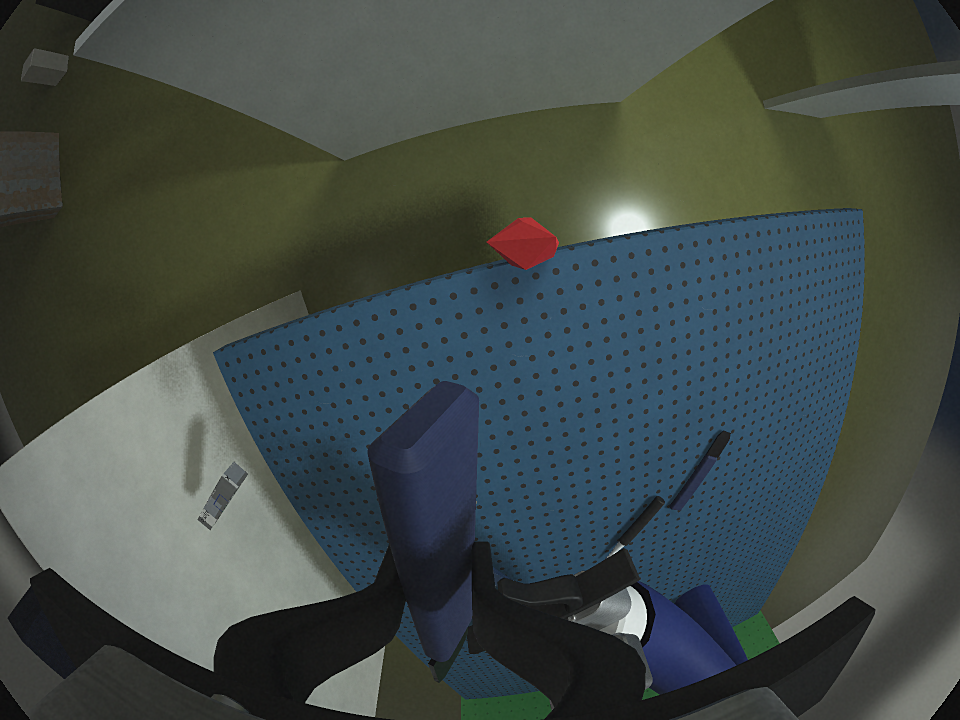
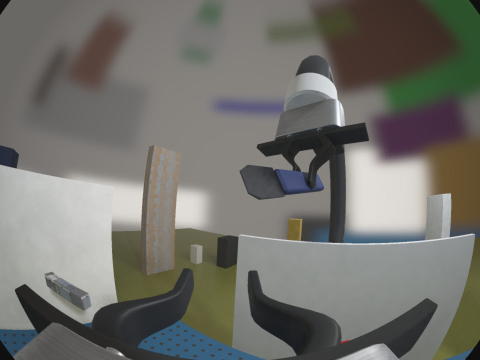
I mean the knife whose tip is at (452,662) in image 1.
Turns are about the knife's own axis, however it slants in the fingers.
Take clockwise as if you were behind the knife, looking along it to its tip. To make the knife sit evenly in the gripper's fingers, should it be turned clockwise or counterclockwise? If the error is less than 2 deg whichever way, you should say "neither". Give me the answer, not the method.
counterclockwise
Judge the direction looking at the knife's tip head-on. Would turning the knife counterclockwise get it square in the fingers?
no
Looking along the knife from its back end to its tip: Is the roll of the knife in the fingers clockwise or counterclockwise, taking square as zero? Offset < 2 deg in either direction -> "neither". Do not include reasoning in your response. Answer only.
clockwise
